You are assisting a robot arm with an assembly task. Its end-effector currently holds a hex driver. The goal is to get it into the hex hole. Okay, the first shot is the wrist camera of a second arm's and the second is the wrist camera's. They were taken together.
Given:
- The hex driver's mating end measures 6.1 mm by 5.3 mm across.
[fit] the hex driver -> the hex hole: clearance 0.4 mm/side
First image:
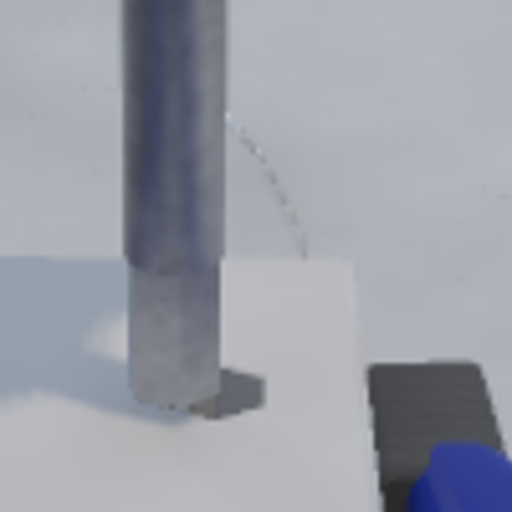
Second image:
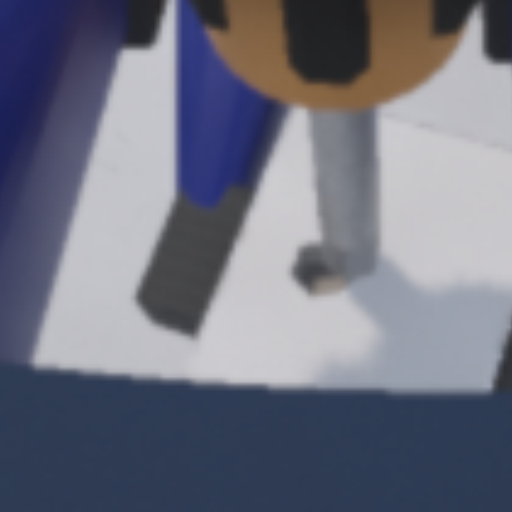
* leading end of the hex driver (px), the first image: (173, 387)
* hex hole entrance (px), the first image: (214, 390)
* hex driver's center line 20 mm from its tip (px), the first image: (174, 102)
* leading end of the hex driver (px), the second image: (352, 257)
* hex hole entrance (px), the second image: (323, 267)
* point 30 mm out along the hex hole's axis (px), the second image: (312, 172)
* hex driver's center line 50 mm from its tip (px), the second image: (339, 51)
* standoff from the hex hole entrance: 1 mm
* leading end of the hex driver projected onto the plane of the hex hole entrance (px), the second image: (352, 260)
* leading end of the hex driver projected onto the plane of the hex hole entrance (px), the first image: (173, 404)
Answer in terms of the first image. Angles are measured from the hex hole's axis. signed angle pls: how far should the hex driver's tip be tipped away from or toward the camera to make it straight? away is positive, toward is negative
-3°
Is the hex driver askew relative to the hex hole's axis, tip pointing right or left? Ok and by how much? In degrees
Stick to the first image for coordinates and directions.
left, 1°
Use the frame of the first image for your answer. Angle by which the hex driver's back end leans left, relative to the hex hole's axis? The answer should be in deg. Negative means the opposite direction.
-1
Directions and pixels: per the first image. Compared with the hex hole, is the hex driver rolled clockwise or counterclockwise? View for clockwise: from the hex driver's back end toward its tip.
counterclockwise
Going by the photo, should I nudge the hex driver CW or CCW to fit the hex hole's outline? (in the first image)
Nudge it 9° CW.
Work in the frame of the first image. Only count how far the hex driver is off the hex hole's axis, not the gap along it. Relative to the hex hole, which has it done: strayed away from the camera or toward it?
toward
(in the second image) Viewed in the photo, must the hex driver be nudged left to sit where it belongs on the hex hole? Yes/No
Yes
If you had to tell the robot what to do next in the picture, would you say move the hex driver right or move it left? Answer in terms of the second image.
I'd say move it left.
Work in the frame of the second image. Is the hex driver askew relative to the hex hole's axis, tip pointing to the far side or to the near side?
near side
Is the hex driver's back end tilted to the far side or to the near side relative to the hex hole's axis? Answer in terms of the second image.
far side
